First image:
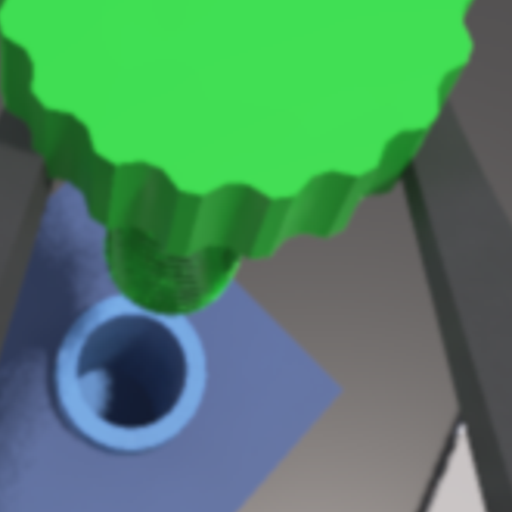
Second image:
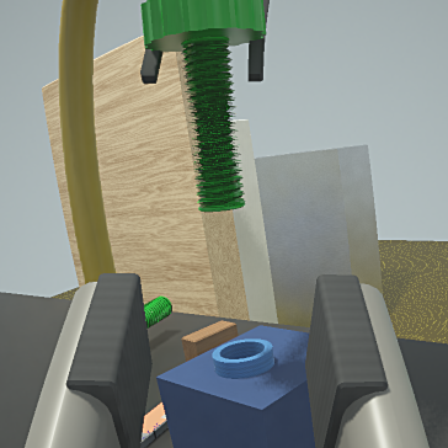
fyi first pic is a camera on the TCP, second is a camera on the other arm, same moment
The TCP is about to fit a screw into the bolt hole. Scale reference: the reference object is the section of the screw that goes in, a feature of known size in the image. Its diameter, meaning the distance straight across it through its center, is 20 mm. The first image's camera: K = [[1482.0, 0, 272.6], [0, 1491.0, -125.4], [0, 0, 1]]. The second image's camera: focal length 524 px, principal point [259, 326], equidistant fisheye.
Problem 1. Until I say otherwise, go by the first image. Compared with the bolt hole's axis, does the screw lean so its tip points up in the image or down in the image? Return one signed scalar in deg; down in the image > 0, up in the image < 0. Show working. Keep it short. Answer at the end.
Tip at [170, 251]
50 mm back along its center line: [204, 112]
If it were straight, that would be at [227, 131]
The difference has a component of 18.3 px up in the image
At about 8.05 px/mm, that's 18.3 / 8.05 = 2.3 mm
Its tail end leans asin(2.3 / 50) = 3° that way, so its tip points down in the image
Final answer: +3
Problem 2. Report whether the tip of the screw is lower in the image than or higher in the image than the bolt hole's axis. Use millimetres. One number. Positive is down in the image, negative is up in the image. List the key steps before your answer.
Tip at [170, 251], bolt hole at [132, 370]
Gap along the axis ≈ 63.4 mm
Pushed straight in, it lands at [124, 349]
Its miss has a component of 19.8 px up in the image
Scale that way ≈ 5.68 px/mm
Offset = 19.8 / 5.68 = 3.5 mm
Final answer: -3.5
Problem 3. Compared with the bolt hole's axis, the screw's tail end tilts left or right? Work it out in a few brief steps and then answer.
Tip at [170, 251]
50 mm back along its center line: [204, 112]
If it were straight, that would be at [227, 131]
The difference has a component of 22.9 px left
At about 8.37 px/mm, that's 22.9 / 8.37 = 2.7 mm
Its tail end leans asin(2.7 / 50) = 3° that way, so its tip points right
Final answer: Left
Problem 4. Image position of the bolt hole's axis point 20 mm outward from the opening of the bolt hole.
[145, 344]
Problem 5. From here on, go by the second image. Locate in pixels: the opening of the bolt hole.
[242, 350]
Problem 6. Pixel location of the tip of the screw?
[221, 208]
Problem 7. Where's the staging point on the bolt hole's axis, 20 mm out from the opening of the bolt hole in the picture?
[234, 307]
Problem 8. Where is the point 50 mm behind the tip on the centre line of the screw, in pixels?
[209, 85]
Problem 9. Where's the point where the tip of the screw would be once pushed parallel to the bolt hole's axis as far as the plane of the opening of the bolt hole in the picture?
[245, 352]
